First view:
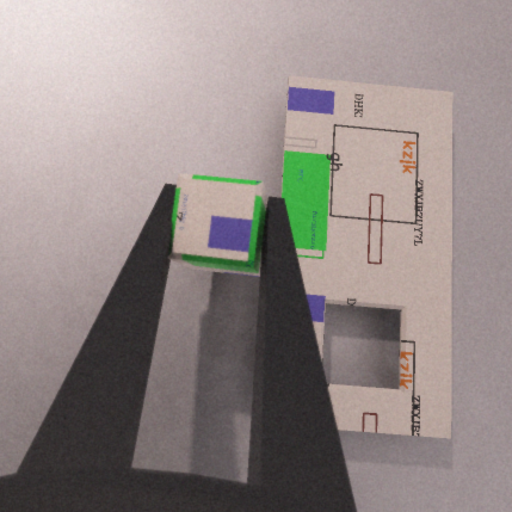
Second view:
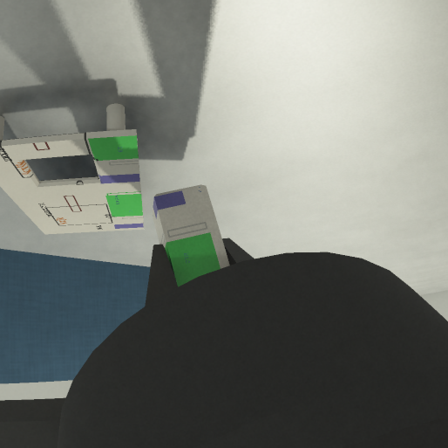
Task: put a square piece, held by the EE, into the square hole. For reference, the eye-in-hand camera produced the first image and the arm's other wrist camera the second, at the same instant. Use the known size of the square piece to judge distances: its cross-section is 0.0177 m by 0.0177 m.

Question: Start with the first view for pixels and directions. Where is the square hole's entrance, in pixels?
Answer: [363, 346]
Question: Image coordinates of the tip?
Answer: [232, 238]
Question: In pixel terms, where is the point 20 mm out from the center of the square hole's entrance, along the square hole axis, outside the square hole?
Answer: [389, 348]
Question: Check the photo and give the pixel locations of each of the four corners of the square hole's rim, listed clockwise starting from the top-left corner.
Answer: [326, 302], [402, 309], [401, 390], [322, 383]
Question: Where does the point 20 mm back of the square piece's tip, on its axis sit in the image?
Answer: [222, 228]
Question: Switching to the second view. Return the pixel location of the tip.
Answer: [176, 197]
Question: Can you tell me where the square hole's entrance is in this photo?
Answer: [63, 172]
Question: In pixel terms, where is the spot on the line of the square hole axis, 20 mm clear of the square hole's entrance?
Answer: [62, 236]
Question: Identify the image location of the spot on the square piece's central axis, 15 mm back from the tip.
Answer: [188, 238]
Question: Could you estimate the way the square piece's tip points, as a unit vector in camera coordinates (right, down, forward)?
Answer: [-0.23, -0.94, 0.27]
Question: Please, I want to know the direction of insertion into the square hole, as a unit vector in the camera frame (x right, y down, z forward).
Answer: [-0.04, -0.97, 0.23]
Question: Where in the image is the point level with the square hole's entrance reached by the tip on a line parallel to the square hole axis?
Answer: [176, 192]
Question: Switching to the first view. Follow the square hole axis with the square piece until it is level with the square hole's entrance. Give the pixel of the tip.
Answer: [231, 239]
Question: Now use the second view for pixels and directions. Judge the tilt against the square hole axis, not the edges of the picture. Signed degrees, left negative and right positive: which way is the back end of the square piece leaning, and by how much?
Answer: +10.8°
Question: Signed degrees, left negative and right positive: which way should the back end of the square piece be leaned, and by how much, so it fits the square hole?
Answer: -10.8°
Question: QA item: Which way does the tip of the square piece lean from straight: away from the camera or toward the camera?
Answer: The tip leans 2.6° away from the camera.
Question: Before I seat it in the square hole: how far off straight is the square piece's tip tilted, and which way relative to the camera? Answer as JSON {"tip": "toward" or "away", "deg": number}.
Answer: {"tip": "away", "deg": 2.6}
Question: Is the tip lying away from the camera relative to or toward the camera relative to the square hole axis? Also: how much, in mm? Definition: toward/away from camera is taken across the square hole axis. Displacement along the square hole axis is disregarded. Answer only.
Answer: Away, 22.0 mm
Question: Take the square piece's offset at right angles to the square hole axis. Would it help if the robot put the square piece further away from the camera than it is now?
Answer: No
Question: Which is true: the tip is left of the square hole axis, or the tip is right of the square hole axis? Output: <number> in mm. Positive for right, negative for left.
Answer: +36.2
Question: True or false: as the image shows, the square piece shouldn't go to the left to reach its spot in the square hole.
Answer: False
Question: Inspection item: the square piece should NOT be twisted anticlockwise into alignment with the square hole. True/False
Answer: False
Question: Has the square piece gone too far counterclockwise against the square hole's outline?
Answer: No
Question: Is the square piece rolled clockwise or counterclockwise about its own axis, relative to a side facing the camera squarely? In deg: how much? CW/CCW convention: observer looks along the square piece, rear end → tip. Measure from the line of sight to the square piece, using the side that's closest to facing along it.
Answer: Clockwise, 10.9°
